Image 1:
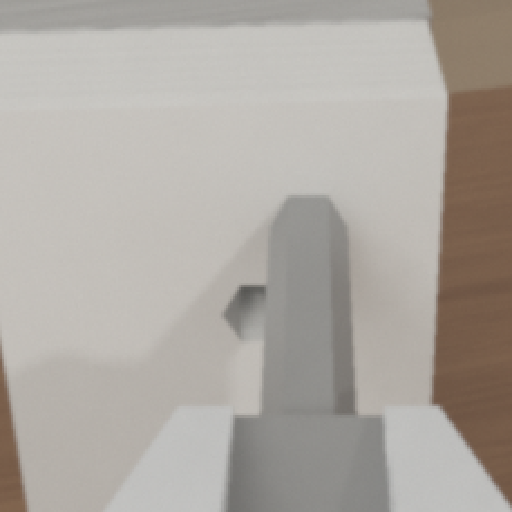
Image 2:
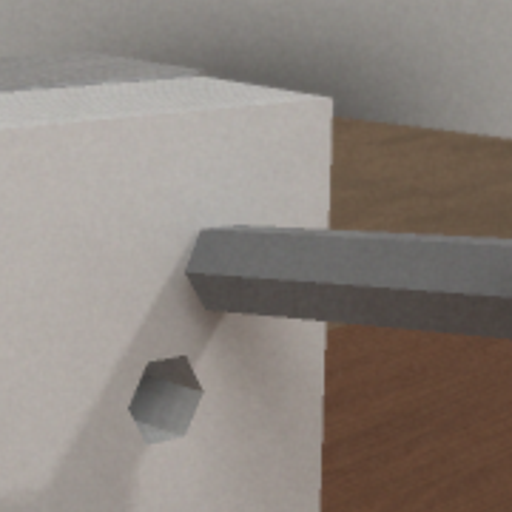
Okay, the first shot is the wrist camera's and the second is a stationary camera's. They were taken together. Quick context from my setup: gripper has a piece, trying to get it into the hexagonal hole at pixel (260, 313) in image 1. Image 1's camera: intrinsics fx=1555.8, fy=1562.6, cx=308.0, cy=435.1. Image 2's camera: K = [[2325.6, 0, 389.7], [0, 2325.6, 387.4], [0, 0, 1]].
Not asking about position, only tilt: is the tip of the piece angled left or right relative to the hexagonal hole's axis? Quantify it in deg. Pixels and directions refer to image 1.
right, 2.7°

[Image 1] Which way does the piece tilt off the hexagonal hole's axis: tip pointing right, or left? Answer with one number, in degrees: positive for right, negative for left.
2.7

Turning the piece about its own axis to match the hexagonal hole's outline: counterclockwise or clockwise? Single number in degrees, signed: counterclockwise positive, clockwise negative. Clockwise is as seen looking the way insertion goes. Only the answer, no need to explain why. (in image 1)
0.5

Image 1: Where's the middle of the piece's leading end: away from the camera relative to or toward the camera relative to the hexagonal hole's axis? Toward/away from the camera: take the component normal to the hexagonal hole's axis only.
toward

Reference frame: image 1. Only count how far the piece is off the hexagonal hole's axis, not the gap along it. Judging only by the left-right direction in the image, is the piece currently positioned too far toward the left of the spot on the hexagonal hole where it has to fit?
No

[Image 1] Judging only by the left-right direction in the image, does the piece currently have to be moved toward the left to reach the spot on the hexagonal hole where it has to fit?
Yes

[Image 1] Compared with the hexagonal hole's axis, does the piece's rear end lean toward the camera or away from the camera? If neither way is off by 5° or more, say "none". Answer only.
toward

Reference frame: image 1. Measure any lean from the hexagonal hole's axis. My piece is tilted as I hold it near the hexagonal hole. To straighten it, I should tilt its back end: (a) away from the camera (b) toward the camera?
a

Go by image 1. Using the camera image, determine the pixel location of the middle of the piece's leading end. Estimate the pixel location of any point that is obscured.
(308, 225)

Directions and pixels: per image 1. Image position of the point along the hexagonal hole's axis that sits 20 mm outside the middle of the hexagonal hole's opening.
(265, 398)

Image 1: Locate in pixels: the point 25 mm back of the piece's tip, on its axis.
(308, 308)

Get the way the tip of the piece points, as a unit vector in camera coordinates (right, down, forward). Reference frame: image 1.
[0.00, -0.53, 0.85]

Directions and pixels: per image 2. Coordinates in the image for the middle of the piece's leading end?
(218, 267)

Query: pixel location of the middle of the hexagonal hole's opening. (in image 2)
(166, 400)

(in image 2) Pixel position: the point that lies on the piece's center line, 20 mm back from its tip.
(331, 275)

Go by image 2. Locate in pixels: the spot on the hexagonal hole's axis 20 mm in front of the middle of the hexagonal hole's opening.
(284, 437)

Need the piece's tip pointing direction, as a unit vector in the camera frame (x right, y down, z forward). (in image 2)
[-0.67, -0.08, 0.73]

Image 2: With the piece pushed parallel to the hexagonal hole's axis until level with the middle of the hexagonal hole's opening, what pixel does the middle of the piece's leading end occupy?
(213, 265)

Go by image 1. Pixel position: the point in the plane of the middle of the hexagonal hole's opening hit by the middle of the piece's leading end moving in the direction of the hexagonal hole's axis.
(308, 222)

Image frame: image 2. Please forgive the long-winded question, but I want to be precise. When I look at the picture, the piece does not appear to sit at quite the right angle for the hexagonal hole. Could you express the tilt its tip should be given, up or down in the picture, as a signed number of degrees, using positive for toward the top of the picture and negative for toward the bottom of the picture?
+5.8°
